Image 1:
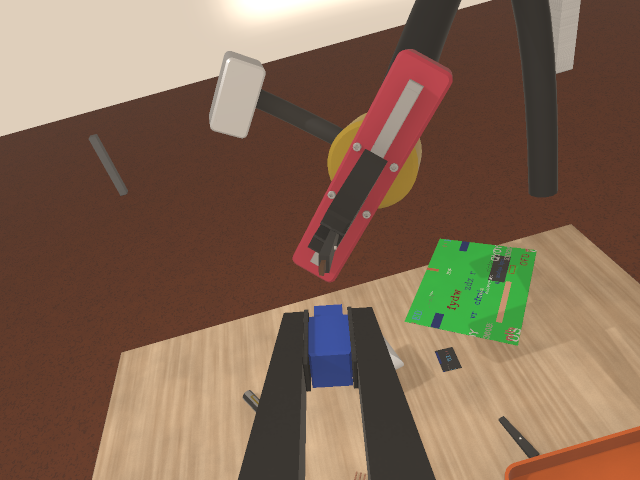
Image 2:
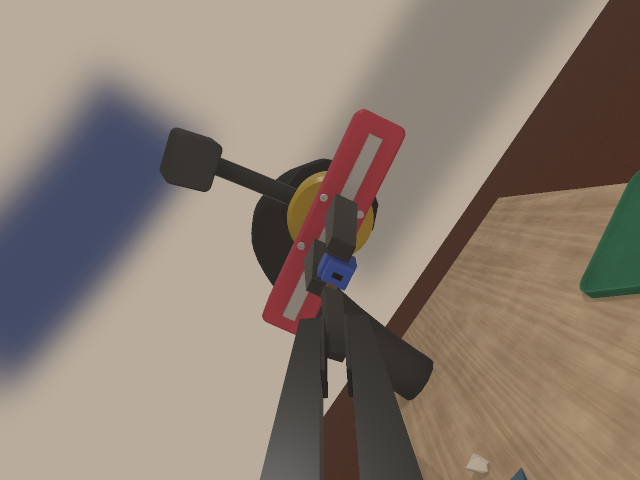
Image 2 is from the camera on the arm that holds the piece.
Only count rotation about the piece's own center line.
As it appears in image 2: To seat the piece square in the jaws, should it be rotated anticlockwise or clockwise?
Anticlockwise
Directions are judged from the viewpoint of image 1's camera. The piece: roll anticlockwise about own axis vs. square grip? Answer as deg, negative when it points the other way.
26
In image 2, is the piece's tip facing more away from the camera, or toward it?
Away
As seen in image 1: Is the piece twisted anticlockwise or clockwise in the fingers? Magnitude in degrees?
Anticlockwise, 26 degrees
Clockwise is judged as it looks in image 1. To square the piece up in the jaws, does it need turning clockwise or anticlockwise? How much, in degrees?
Clockwise, 26 degrees
